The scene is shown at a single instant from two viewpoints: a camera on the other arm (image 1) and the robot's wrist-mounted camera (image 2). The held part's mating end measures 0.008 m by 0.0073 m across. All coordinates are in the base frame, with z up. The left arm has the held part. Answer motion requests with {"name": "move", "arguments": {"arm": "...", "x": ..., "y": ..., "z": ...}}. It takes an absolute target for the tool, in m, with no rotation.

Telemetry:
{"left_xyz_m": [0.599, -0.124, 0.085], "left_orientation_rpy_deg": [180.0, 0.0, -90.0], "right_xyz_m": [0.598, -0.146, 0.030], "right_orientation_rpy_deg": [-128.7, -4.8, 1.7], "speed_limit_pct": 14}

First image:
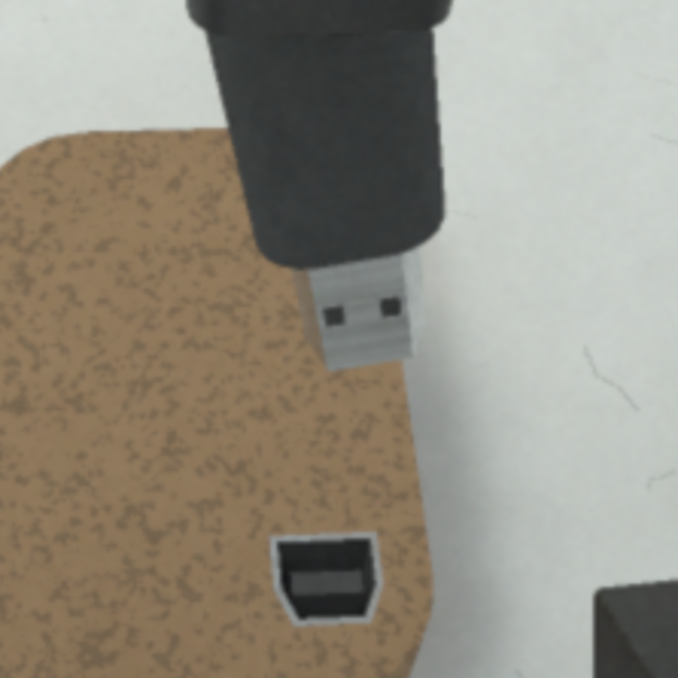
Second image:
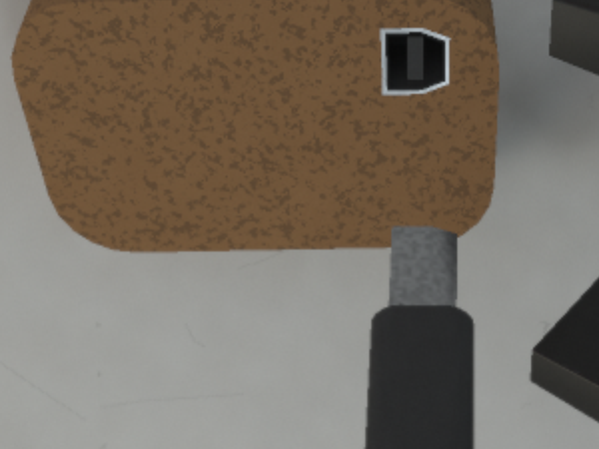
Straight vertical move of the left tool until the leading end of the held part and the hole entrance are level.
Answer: {"name": "move", "arguments": {"arm": "left", "x": 0.599, "y": -0.124, "z": 0.047}}

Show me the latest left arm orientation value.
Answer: [180.0, 0.0, -90.0]
